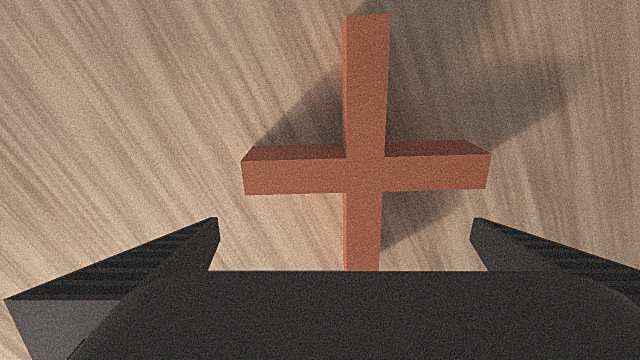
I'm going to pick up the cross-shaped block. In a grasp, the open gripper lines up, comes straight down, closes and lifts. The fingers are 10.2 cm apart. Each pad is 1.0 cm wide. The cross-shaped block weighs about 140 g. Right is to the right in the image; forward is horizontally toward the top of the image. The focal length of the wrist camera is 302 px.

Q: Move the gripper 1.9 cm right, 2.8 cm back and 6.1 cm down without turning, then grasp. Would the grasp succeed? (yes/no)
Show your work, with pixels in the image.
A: Open fingertips: (285, 217) and (447, 217)
Their height above the table: 1.2 cm
Way in: clear.
The fingers overlap it by 1.9 cm from their tips.
Width at the pads: 2.0 cm
Once gripped, the pads press on it head-on.
Weight: about 140 g
Center of mass: (361, 166), 3.5 cm horizontally from the middle of where it's gripped
The pads can hold that.
Answer: yes
